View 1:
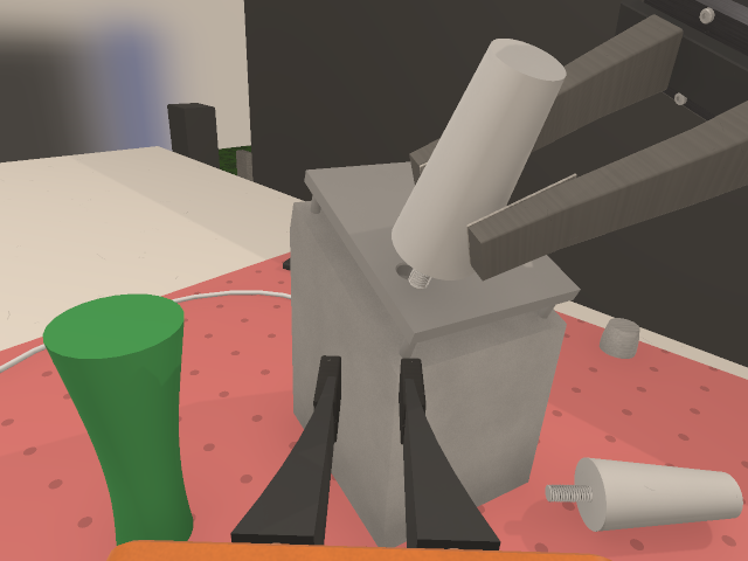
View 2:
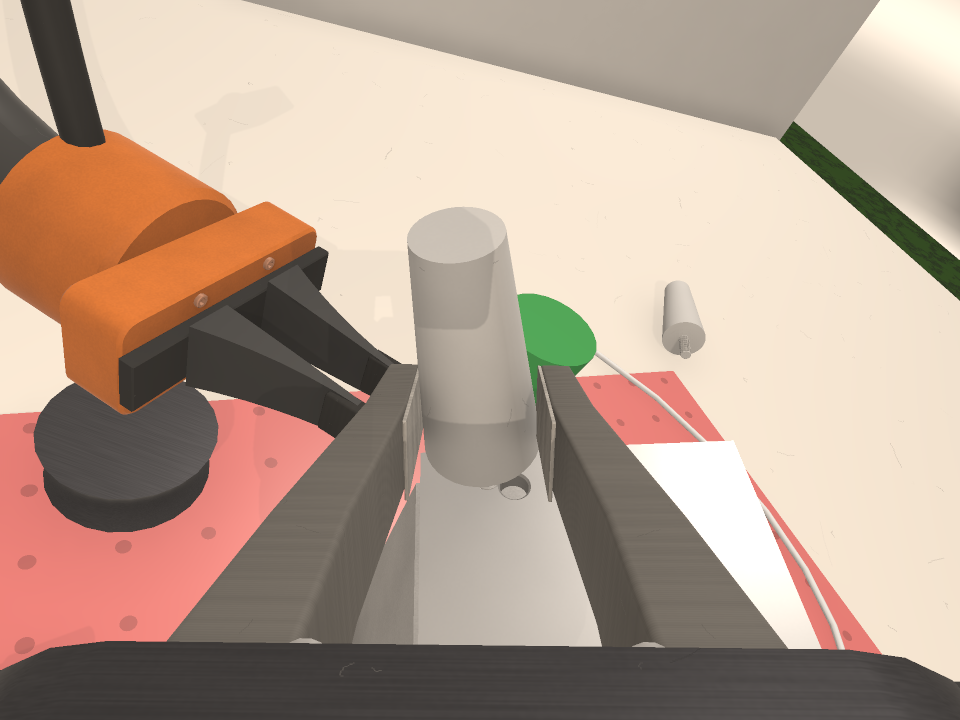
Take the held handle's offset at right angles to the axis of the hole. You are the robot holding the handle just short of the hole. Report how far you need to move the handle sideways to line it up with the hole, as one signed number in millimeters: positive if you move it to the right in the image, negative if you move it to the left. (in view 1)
-5 mm

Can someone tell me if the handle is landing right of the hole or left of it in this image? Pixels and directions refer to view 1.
It's landing right of it.

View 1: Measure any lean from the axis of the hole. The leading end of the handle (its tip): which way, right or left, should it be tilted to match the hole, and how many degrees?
Right, 4°

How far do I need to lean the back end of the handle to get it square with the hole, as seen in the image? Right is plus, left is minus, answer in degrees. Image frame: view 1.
-4°

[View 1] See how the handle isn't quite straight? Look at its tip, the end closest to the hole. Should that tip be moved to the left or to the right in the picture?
Right

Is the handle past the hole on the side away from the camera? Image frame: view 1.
No

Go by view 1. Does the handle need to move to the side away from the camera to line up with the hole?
Yes

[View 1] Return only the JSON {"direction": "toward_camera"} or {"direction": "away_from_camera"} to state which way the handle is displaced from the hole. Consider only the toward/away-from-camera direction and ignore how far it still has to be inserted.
{"direction": "toward_camera"}

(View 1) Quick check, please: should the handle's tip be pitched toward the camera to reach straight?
Yes
